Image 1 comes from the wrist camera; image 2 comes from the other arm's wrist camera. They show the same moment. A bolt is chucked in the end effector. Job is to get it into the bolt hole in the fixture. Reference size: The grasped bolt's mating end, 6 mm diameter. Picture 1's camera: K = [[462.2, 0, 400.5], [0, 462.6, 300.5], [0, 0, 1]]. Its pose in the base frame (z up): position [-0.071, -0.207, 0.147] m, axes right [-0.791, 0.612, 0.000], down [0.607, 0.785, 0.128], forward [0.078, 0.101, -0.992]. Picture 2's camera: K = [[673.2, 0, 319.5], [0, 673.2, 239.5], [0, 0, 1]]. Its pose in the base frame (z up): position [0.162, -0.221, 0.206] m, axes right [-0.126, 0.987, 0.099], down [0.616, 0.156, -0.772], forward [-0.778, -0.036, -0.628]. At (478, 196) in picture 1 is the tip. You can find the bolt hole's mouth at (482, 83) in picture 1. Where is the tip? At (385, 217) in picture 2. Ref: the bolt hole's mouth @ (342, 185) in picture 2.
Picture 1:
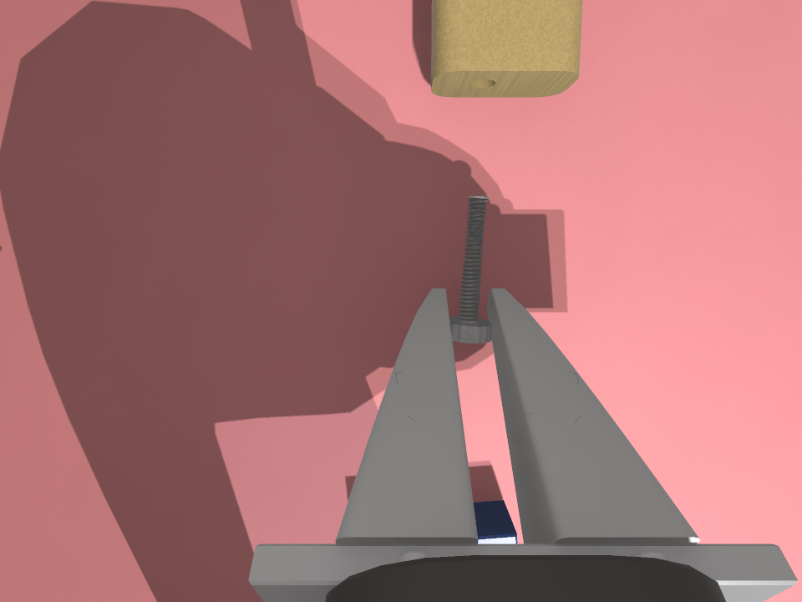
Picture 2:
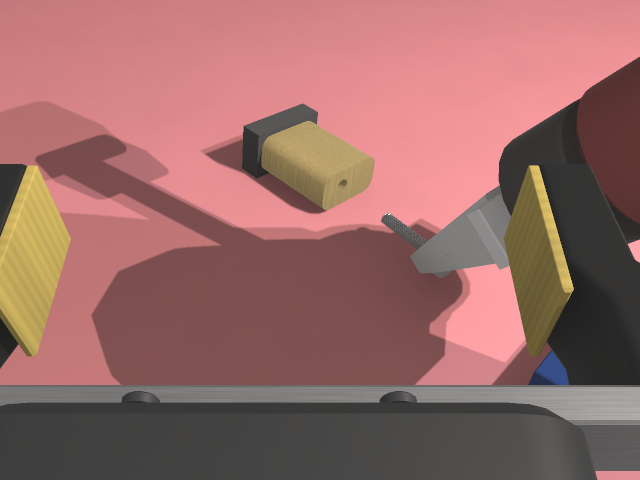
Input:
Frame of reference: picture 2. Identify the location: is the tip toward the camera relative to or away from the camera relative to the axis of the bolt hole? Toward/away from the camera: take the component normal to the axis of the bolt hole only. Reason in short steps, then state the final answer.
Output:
Picture 2: tip at (385, 217), bolt hole at (342, 185)
Picture 1: tip at (478, 196), bolt hole at (482, 83)
Let g be the gap along the axis, d the offset away from picture 2's camera, and s the offset downward in picture 2
s ≈ 1.8 mm
In picture 2 it looks 25.2 mm out along the axis: 0.85 g + 0.52 d = 25.2
In picture 1 it looks -0.6 mm across the axis (right is positive): 0.63 d - 0.77 s = -0.6
Solving: g = 28.9 mm, d = 1.2 mm
So: away
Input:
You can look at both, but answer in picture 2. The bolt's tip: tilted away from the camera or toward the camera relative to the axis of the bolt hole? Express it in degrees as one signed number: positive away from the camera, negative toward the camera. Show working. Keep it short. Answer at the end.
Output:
If it were straight, the bolt would be seen about 63° from end-on
It's seen about 62° from end-on
Its tail end leans 63 - 62 = 1° toward the camera, so its tip points away from the camera
So: 1
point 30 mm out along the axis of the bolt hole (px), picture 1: (480, 200)
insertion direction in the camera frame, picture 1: [0.00, -0.99, -0.13]
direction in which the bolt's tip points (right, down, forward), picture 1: [0.06, -0.99, -0.16]
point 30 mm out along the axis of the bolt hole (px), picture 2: (388, 214)
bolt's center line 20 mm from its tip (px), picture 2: (416, 240)
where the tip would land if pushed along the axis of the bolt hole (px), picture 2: (341, 189)
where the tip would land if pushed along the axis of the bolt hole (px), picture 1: (480, 86)
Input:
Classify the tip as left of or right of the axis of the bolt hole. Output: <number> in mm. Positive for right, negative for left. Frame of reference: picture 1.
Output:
-0.6
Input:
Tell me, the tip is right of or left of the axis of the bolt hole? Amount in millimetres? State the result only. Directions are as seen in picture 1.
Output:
left, 0.6 mm
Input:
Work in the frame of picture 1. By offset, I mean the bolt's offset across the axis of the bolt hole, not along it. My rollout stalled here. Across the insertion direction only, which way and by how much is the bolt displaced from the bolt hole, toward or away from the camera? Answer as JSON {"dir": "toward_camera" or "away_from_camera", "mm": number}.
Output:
{"dir": "away_from_camera", "mm": 2.1}
